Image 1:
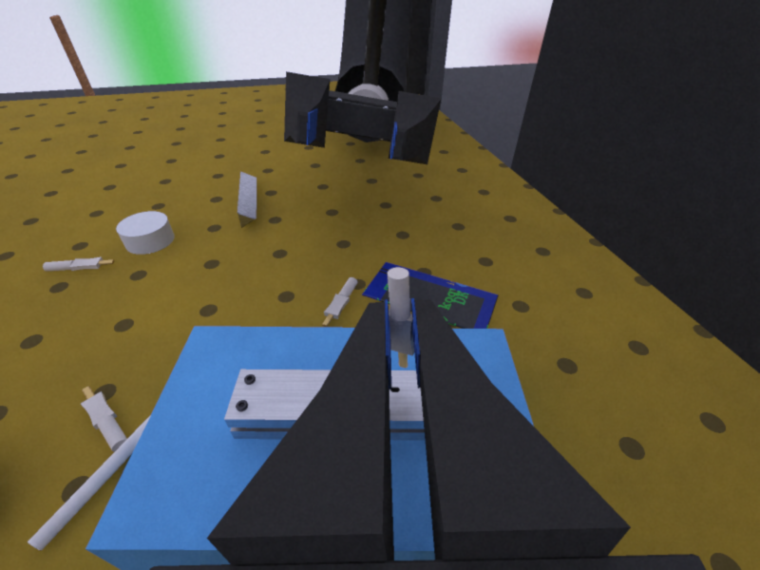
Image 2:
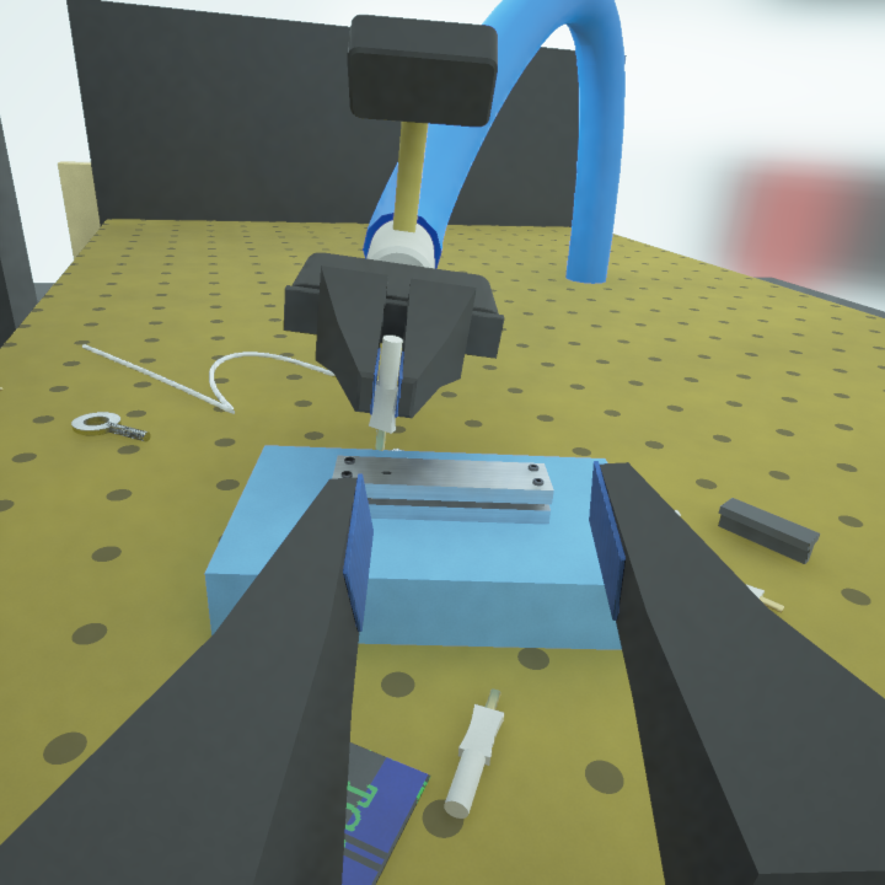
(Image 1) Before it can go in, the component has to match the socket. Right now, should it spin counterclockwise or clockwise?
counterclockwise

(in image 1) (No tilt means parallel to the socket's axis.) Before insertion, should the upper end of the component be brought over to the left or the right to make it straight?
right

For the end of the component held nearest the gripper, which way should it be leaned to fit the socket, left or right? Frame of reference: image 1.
right

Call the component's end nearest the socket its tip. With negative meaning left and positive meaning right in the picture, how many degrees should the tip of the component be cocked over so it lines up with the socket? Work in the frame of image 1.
-5°

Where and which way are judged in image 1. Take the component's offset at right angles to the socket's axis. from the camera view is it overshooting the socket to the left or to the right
to the right

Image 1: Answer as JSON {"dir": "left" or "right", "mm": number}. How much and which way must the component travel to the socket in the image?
{"dir": "left", "mm": 2.6}

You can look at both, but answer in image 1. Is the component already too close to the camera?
No

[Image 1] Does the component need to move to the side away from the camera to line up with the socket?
No

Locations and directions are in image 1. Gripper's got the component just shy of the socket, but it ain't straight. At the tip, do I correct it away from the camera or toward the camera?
Away

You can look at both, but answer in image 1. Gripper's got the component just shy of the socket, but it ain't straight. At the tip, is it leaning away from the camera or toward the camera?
Toward

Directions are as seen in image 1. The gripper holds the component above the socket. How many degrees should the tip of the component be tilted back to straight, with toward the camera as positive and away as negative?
-3°

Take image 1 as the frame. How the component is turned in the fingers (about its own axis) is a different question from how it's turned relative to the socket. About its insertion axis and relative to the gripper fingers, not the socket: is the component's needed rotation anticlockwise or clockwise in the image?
anticlockwise
